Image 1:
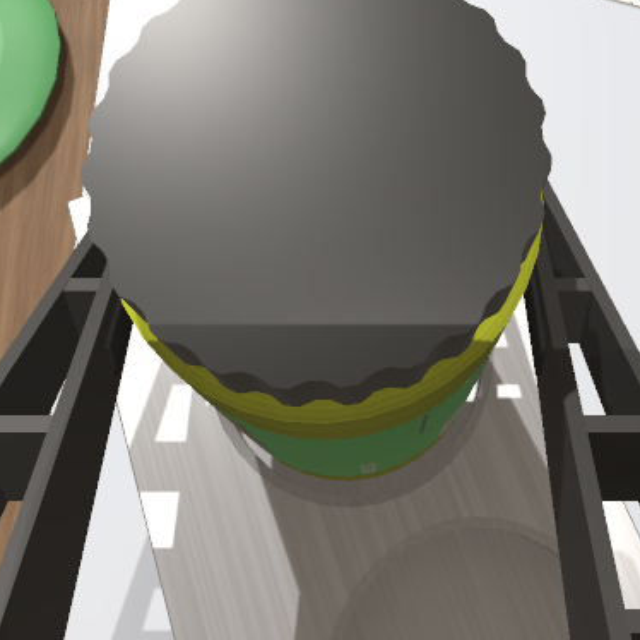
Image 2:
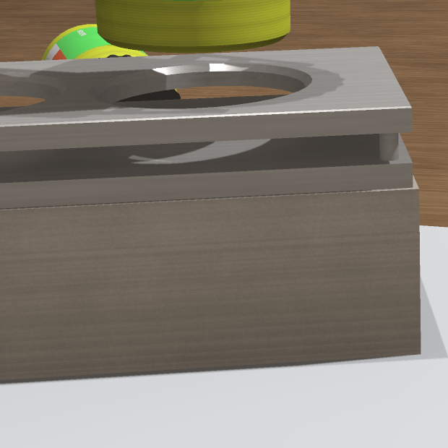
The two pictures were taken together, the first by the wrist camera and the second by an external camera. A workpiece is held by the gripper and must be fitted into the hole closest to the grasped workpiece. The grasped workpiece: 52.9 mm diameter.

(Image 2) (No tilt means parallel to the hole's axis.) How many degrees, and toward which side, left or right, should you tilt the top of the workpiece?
2 degrees, left

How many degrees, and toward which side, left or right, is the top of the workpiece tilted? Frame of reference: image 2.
2 degrees, right

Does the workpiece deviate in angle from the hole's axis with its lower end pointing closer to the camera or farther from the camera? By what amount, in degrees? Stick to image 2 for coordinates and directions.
1° farther

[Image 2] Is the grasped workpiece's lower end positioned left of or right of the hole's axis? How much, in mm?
0.6 mm left

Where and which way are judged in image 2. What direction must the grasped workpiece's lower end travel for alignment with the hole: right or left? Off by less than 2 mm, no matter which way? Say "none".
none
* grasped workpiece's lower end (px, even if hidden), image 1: (348, 337)
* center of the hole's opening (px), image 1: (350, 344)
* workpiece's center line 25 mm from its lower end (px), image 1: (344, 308)
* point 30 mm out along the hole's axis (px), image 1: (346, 318)
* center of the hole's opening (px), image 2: (201, 83)
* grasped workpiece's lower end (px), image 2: (195, 37)
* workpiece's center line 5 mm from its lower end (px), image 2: (194, 18)
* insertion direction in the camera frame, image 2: [0.03, 0.93, 0.37]
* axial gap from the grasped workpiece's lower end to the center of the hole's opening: 13.1 mm
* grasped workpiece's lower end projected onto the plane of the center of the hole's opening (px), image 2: (199, 83)
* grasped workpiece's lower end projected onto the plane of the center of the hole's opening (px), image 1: (350, 347)
